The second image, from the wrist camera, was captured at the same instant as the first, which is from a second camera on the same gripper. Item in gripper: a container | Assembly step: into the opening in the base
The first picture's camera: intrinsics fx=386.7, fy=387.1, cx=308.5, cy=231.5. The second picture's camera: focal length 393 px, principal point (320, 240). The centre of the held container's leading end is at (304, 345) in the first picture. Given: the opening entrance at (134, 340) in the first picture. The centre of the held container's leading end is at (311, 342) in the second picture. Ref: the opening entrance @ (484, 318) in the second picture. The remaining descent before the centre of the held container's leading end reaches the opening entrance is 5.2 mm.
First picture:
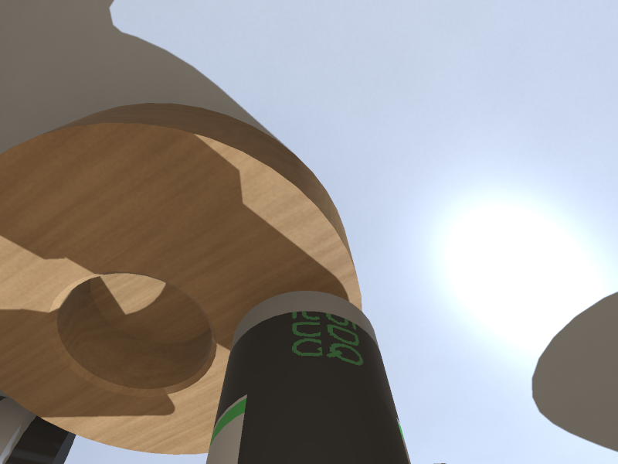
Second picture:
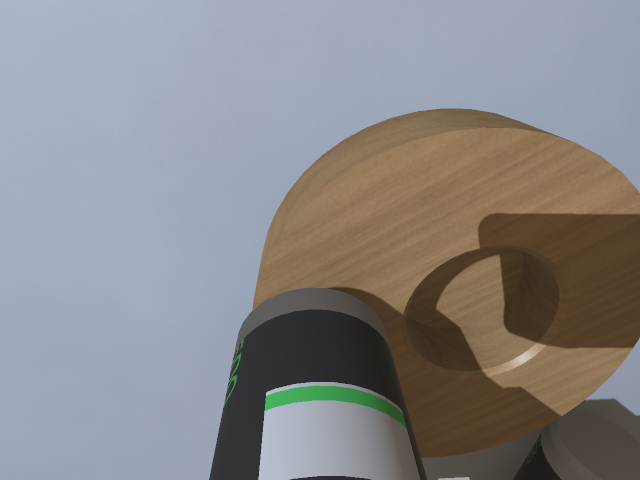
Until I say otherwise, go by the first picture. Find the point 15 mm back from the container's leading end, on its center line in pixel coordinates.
(306, 395)

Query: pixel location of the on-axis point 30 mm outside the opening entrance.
(75, 454)

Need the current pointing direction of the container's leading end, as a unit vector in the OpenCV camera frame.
[-0.03, -0.44, 0.90]

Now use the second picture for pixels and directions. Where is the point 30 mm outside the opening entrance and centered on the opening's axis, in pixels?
(552, 423)

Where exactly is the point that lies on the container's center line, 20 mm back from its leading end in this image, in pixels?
(314, 416)

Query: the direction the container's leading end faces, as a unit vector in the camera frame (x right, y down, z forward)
[-0.05, -0.48, 0.88]

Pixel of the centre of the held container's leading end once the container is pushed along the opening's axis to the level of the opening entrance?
(311, 328)

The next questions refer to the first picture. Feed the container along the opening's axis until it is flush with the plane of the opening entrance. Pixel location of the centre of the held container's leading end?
(304, 330)

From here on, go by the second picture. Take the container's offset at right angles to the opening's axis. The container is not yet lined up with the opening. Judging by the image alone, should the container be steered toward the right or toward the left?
Toward the right

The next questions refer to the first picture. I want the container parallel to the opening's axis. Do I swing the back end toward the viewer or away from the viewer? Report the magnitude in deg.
1 deg away

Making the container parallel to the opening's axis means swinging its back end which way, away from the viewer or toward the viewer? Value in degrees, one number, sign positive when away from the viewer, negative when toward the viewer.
1
